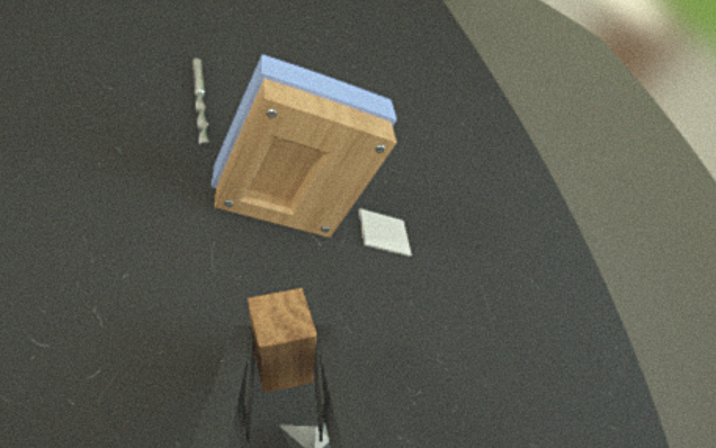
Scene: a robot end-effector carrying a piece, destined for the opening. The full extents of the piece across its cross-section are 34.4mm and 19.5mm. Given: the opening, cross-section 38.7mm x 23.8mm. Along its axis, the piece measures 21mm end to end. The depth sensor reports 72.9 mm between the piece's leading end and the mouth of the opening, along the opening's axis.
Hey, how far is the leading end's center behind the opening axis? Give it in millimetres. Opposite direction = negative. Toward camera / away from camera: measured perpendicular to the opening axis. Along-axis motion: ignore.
4

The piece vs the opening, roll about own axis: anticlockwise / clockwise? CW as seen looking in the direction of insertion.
anticlockwise

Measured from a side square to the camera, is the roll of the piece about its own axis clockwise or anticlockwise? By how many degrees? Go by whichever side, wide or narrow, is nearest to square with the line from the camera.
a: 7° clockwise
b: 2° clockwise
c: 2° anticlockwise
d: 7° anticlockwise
a

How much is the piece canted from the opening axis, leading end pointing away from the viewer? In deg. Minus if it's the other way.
3

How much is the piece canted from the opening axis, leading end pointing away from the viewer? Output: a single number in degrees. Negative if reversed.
3

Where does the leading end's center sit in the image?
(275, 320)

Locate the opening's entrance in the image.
(283, 178)

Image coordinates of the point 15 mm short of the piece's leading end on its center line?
(284, 353)

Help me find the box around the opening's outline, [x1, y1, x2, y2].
[245, 140, 324, 211]

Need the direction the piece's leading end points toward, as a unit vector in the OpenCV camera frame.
[-0.22, -0.68, 0.70]

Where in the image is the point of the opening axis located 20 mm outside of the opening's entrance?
(284, 209)

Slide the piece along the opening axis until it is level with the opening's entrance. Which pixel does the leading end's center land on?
(274, 185)
